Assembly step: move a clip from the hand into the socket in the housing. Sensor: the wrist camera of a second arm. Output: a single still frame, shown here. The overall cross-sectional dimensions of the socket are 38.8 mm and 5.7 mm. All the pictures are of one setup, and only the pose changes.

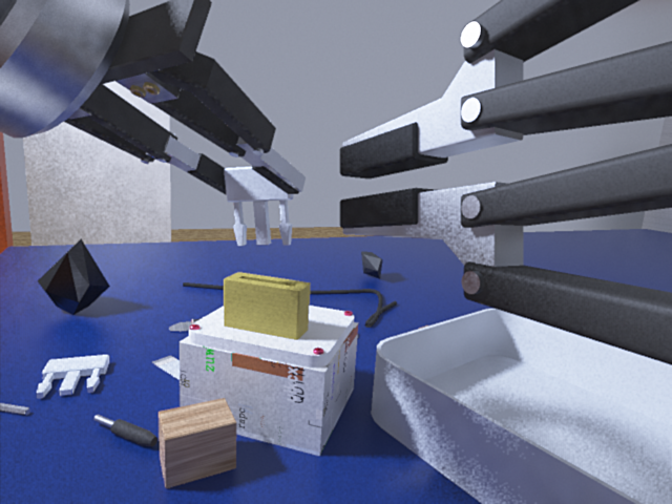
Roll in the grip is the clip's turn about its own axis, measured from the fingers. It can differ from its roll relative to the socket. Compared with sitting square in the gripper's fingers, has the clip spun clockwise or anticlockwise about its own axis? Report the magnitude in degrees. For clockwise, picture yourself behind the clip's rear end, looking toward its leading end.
Anticlockwise, 17°

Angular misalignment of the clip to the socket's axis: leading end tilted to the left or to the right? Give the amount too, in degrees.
Right, 7°

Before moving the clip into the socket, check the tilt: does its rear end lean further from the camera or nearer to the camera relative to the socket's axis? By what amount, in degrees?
Further, 2°
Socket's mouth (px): [267, 281]

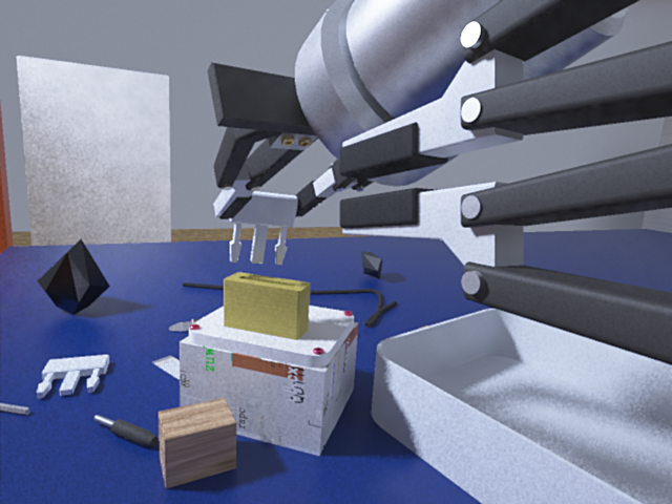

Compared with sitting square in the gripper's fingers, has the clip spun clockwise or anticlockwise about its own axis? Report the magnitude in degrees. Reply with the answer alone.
Clockwise, 15°

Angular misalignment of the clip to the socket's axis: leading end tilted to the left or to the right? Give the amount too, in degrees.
Left, 6°

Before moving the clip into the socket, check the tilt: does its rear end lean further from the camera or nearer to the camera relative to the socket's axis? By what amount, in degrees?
Nearer, 8°
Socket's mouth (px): [267, 281]

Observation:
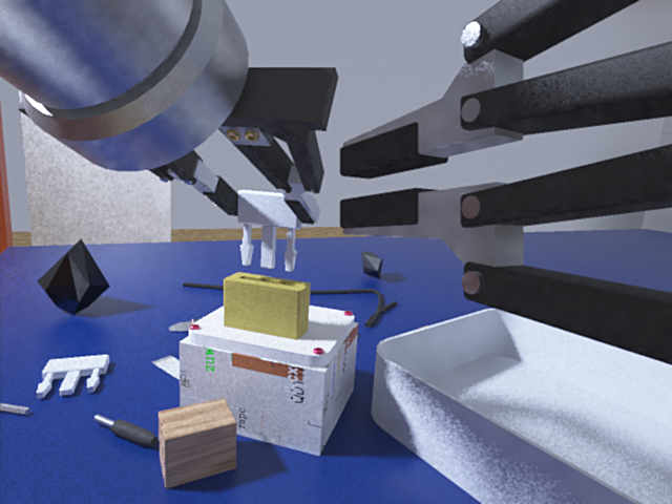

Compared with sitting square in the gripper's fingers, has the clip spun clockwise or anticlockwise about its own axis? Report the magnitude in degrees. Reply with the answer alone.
0°

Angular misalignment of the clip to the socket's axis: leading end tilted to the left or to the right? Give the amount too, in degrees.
0°

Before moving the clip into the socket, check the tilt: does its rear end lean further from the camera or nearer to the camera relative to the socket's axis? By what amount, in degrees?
0°
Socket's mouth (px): [267, 281]

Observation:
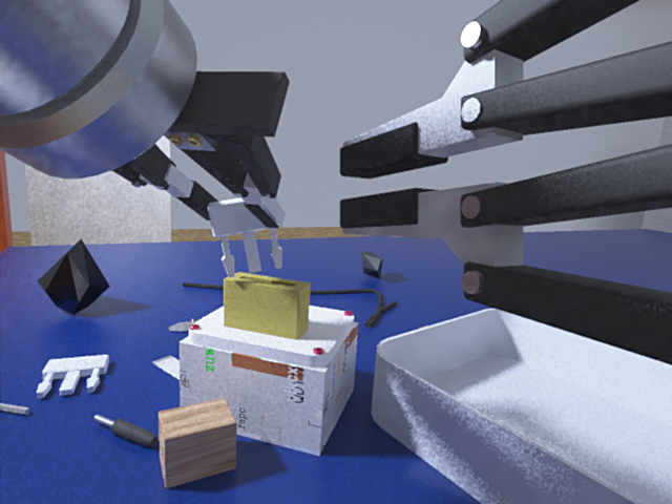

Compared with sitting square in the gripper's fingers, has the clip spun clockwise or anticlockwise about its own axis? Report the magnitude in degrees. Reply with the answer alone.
Anticlockwise, 31°

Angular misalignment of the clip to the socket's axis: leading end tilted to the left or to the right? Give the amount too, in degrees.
Right, 11°

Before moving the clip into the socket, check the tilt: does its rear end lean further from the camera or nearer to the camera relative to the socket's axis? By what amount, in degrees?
Nearer, 4°
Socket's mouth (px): [267, 281]

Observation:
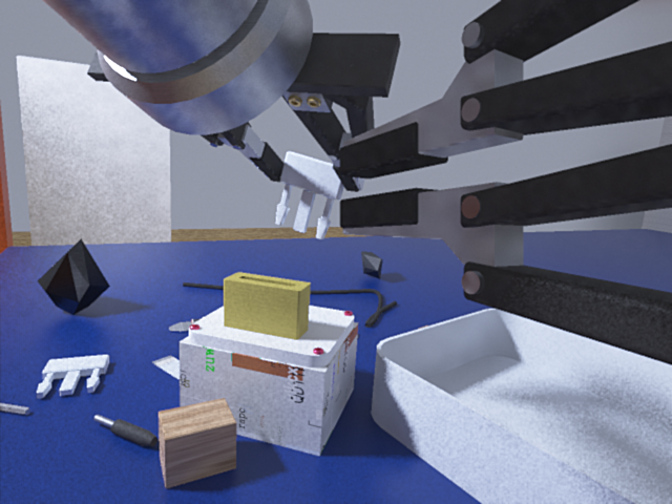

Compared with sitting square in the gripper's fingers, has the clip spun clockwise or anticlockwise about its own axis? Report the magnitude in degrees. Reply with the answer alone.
0°

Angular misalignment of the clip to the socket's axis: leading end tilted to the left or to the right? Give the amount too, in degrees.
Left, 11°

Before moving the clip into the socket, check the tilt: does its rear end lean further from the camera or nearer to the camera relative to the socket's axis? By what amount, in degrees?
Nearer, 3°
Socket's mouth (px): [267, 281]

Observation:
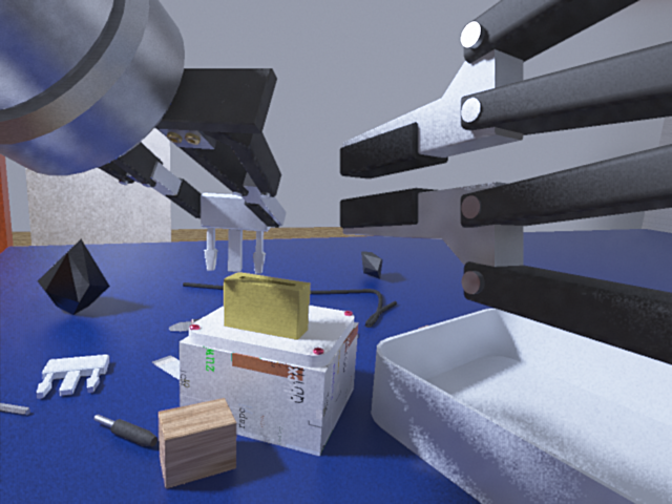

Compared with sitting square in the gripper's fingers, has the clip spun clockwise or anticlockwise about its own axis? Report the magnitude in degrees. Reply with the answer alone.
Anticlockwise, 16°

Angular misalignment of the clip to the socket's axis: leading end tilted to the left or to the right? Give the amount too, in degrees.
0°

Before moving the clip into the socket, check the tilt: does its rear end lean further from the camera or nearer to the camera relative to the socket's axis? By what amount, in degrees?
0°
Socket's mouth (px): [267, 281]

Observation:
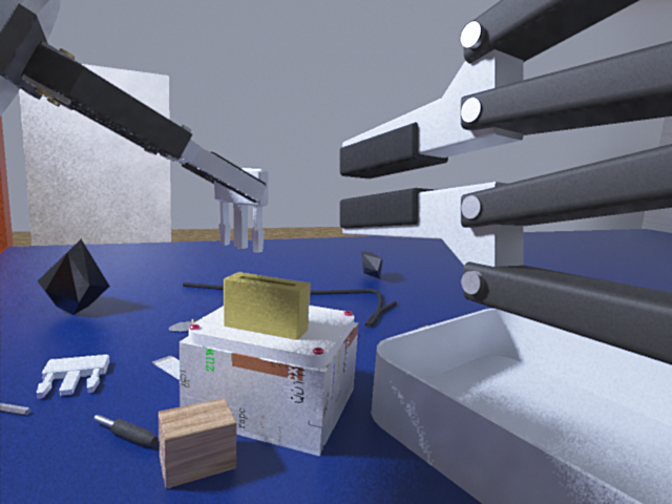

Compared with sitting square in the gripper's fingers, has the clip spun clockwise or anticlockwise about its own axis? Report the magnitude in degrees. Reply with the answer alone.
Anticlockwise, 22°

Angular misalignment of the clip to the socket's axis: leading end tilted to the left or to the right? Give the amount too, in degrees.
Right, 2°

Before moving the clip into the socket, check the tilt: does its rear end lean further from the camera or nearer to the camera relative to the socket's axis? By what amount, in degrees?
Further, 1°
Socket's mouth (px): [267, 281]

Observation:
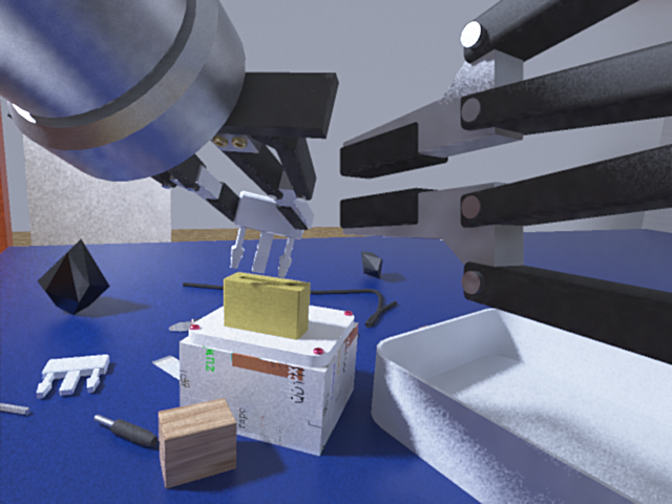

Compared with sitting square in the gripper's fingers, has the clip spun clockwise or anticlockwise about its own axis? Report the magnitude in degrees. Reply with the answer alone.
Anticlockwise, 28°

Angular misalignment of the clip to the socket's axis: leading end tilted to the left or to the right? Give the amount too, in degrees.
Left, 12°

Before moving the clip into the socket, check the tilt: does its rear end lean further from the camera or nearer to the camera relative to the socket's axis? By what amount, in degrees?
Nearer, 6°
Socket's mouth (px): [267, 281]
